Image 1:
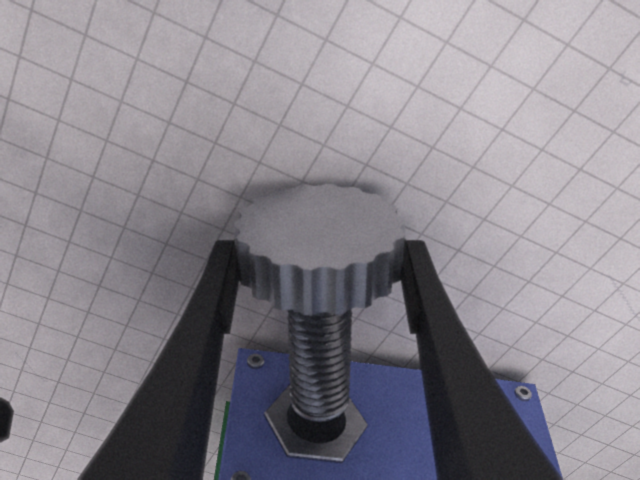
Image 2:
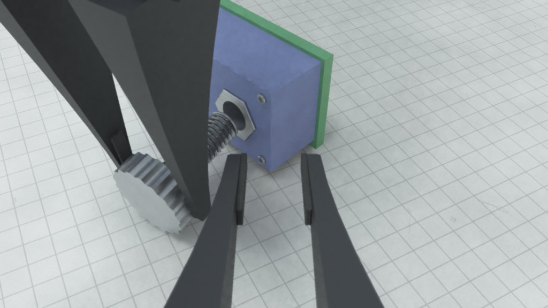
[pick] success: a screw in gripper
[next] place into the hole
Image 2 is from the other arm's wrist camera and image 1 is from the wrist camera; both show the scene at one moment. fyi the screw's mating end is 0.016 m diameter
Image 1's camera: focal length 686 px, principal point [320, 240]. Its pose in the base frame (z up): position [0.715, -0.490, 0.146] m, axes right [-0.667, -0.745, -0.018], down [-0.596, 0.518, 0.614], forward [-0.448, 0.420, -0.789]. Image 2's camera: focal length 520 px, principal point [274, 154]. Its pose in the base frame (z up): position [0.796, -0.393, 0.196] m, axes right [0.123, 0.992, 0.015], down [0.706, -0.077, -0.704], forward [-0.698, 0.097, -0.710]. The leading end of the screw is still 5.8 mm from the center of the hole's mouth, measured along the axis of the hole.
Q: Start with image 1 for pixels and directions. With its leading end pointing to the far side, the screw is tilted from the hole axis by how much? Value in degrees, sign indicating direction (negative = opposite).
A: -5
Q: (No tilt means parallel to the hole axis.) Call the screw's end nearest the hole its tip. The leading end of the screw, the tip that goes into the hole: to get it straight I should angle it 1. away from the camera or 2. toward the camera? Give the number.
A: 1
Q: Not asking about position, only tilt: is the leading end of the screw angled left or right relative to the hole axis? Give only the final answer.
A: Right
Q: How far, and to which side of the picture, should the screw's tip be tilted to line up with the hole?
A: 10° to the left
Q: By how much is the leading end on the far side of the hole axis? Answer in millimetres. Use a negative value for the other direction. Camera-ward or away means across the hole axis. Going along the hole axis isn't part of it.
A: 1
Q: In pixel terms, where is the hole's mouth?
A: [316, 417]
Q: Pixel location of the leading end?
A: [319, 400]
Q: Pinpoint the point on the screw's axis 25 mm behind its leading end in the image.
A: [319, 327]
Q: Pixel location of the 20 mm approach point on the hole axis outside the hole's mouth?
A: [328, 368]
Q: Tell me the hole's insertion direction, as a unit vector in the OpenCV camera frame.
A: [-0.16, 0.78, 0.61]
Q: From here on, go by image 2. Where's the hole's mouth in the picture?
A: [234, 116]
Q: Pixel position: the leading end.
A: [225, 123]
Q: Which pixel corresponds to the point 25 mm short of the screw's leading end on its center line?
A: [191, 157]
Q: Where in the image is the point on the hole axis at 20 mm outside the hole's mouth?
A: [202, 136]
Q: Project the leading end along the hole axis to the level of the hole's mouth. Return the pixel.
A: [234, 117]
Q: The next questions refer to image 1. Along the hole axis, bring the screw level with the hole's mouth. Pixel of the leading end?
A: [316, 414]
